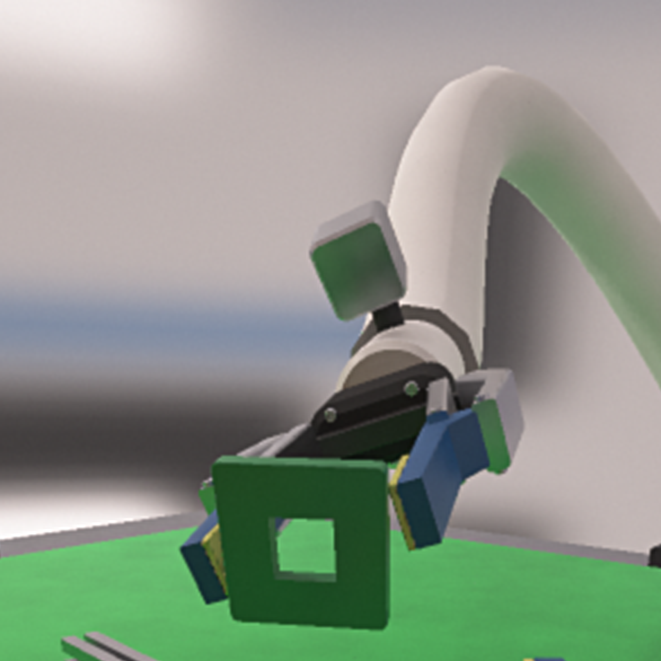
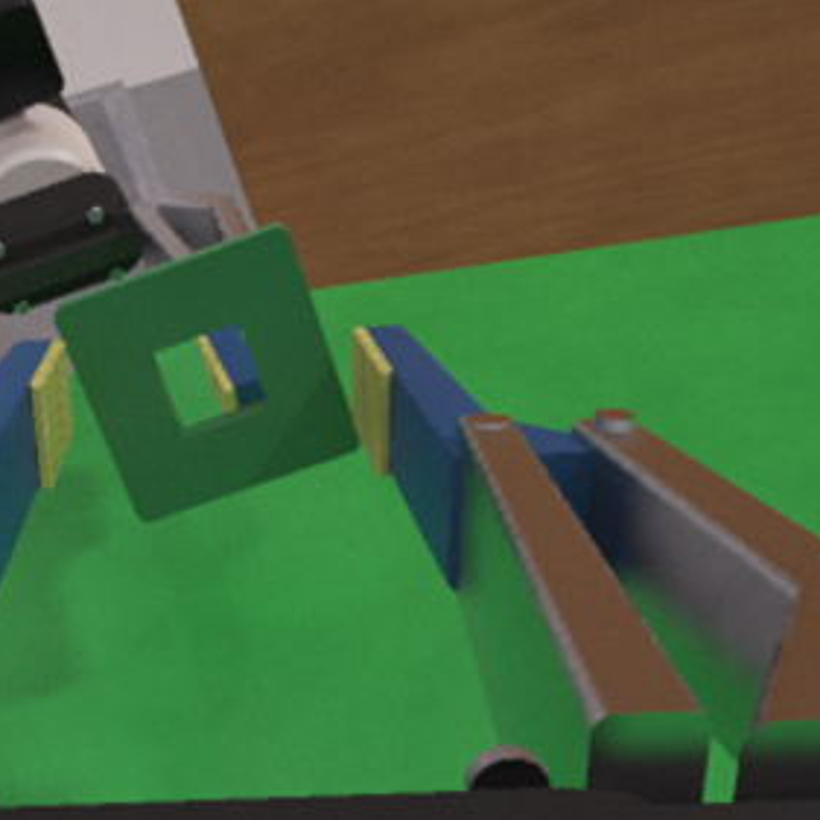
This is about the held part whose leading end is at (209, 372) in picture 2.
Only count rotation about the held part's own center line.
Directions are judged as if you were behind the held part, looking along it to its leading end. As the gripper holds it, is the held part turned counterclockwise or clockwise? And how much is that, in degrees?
18.1° counterclockwise
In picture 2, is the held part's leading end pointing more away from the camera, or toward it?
away
